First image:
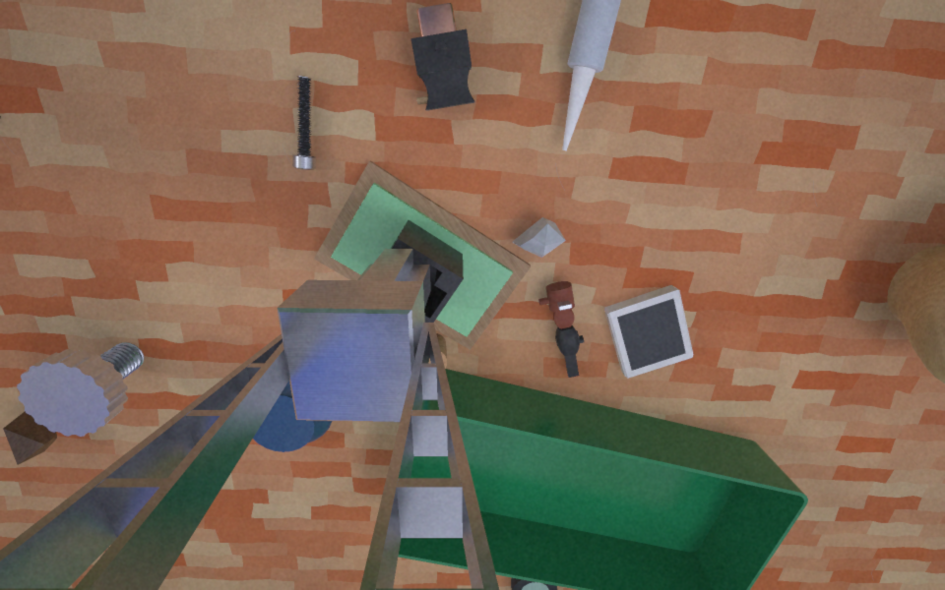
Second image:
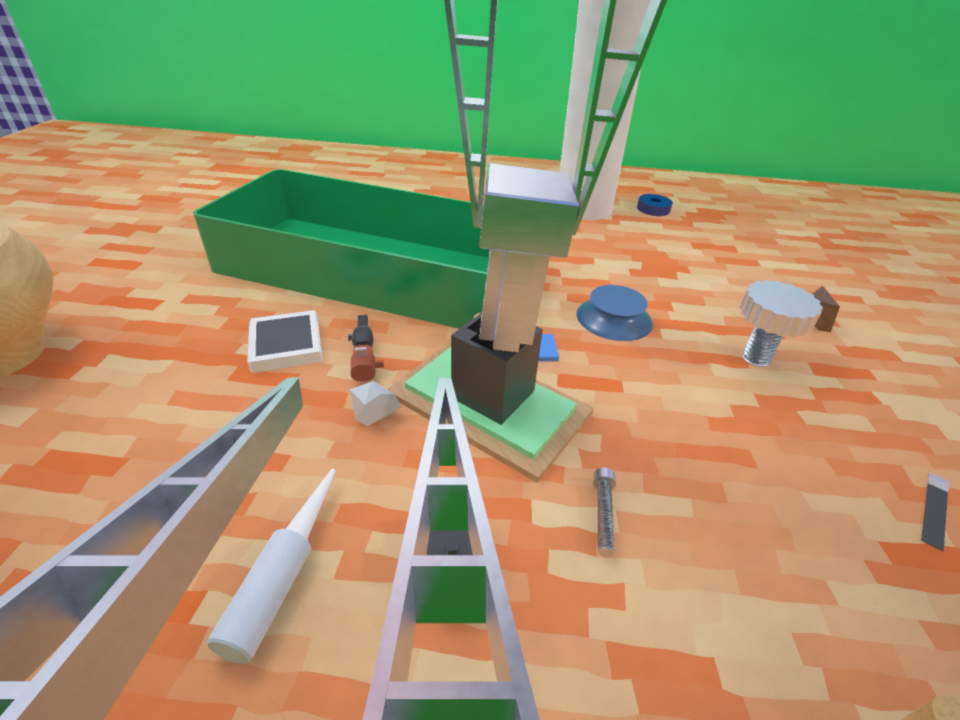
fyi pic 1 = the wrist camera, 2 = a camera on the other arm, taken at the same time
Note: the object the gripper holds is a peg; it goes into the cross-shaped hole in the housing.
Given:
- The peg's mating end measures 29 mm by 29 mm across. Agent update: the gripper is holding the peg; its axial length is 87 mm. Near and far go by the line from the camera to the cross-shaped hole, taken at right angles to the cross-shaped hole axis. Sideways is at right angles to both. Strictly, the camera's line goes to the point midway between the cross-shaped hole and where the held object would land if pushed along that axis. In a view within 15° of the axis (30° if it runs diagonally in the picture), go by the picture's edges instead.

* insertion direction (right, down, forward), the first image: [-0.03, -0.34, 0.94]
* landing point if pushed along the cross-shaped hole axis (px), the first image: (401, 274)
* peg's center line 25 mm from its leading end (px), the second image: (512, 296)
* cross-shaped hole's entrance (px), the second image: (497, 331)
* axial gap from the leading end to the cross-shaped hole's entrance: 4 mm

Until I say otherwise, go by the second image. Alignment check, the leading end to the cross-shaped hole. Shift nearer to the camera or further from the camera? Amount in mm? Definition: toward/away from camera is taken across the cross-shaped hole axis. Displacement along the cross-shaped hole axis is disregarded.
further, 8 mm

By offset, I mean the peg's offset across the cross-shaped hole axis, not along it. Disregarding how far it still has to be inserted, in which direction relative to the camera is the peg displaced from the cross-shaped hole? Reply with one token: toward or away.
toward

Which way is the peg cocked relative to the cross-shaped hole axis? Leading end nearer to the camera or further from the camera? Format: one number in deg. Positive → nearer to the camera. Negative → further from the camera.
1.7

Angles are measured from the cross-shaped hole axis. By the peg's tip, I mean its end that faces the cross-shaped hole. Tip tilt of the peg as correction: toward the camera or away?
As correction, the tip should be tilted 1.7° away from the camera.
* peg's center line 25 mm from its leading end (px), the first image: (390, 296)

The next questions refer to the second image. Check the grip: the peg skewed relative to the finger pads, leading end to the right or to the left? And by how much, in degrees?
left, 2.2 deg

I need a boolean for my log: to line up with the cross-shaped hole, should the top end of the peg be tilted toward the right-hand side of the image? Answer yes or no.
no

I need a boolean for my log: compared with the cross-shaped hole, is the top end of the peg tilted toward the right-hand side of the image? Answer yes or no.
yes
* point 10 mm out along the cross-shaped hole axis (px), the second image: (498, 317)

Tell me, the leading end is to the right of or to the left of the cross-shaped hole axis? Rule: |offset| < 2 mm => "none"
right

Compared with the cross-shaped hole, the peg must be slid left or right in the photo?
Left
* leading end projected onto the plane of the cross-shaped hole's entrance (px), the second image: (505, 340)
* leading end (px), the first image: (400, 277)

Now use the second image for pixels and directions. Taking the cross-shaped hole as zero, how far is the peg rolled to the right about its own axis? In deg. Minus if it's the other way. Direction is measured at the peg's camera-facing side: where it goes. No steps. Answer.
33.6
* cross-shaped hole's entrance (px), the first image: (411, 289)
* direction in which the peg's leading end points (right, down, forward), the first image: [0.04, -0.37, 0.93]
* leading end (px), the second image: (505, 335)

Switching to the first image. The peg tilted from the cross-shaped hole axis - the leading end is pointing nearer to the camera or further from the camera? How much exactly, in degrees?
nearer, 2.8 deg
